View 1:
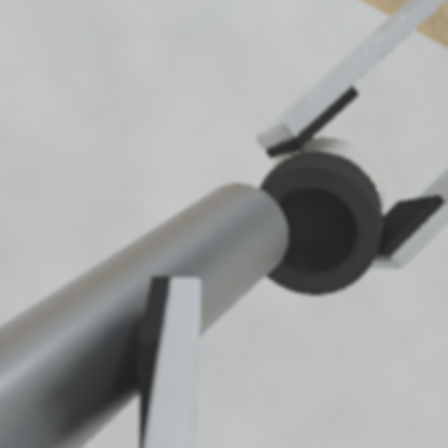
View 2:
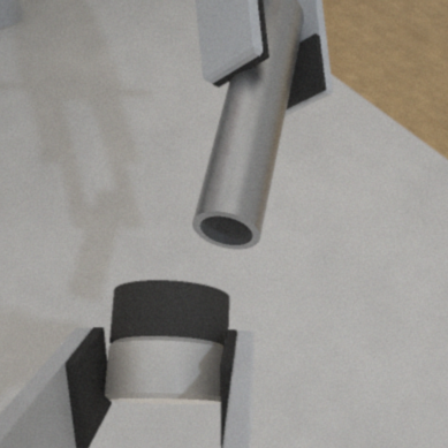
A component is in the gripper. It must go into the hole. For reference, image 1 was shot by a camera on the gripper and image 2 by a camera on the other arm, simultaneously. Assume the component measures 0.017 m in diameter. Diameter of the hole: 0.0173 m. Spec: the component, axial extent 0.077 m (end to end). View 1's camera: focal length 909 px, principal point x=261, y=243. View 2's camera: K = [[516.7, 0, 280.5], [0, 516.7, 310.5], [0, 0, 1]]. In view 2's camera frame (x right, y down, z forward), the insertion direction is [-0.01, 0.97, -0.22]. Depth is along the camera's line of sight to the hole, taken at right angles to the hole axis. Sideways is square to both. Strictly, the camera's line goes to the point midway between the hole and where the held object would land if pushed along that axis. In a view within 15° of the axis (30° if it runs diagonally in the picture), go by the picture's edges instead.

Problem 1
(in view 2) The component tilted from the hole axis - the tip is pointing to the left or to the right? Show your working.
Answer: Tip at x=226, y=231
50 mm back along its center line: x=261, y=81
If it were straight, that would be at x=233, y=55
The difference has a component of 31.3 px to the right
At about 3.65 px/mm, that's 31.3 / 3.65 = 8.6 mm
Its tail end leans asin(8.6 / 50) = 10° that way, so its tip points to the left
=> left
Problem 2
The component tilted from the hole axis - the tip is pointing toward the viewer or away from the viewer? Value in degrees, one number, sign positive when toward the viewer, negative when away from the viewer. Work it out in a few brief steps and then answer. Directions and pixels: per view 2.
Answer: Tip at x=226, y=231
50 mm back along its center line: x=261, y=81
If it were straight, that would be at x=233, y=55
The difference has a component of 18.1 px away from the viewer
At about 2.46 px/mm, that's 18.1 / 2.46 = 7.4 mm
Its tail end leans asin(7.4 / 50) = 9° that way, so its tip points toward the viewer
=> 9
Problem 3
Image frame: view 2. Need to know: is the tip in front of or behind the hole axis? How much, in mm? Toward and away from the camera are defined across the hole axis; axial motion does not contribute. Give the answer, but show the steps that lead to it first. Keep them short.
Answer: View 2: tip at x=226, y=231, hole at x=173, y=295
View 1: tip at x=242, y=230, hole at x=311, y=233
Let g be the gap along the axis, d the offset away from view 2's camera, and s the offset to the right in view 2
s ≈ 11.8 mm
In view 2 it looks 16.6 mm out along the axis: 0.97 g - 0.24 d + 0.01 s = 16.6
In view 1 it looks 3.2 mm out along the axis: 0.36 g + 0.83 d - 0.43 s = 3.2
Solving: g = 17.6 mm, d = 2.3 mm
=> behind, 2.3 mm
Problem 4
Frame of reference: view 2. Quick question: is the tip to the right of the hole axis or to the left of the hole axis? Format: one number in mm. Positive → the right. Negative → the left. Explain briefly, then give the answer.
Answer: Tip at x=226, y=231, hole at x=173, y=295
Gap along the axis ≈ 17.5 mm
Pushed straight in, it lands at x=223, y=300
Its miss has a component of 51.0 px to the right
Scale that way ≈ 4.33 px/mm
Offset = 51.0 / 4.33 = 11.8 mm
=> 11.8
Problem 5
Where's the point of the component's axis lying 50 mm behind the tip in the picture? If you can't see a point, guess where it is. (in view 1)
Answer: x=82, y=354
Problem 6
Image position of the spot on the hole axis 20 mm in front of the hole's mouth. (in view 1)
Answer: x=298, y=273
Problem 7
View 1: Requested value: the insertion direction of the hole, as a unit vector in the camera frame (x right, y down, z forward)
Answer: [0.16, -0.35, 0.92]
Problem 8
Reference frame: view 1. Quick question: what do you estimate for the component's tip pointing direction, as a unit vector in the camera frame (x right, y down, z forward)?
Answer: [0.38, -0.32, 0.87]
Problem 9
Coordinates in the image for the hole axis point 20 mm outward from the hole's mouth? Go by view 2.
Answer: x=177, y=214
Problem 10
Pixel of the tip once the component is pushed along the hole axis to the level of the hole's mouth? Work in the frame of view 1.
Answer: x=258, y=199
